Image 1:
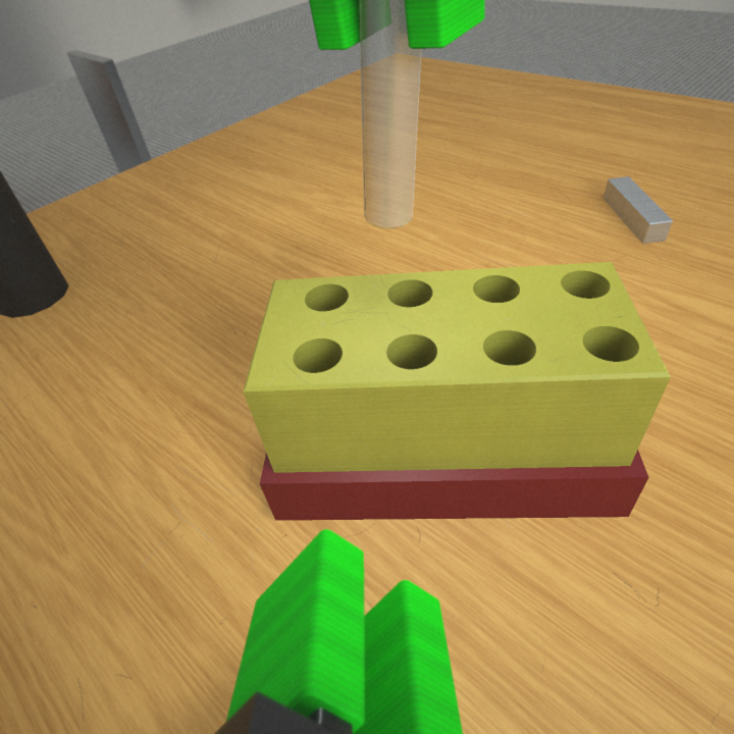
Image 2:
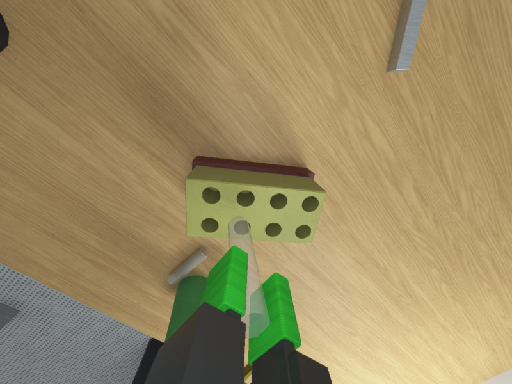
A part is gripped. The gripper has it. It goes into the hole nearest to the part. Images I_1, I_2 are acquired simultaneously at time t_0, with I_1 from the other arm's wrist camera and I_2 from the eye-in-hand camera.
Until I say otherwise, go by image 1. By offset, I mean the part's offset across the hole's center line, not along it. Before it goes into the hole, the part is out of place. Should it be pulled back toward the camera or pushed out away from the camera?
Pushed out
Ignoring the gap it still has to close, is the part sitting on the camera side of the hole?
Yes
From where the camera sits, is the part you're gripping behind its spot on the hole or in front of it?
In front
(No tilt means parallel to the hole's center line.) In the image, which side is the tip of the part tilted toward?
Left
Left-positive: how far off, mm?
6.2 mm
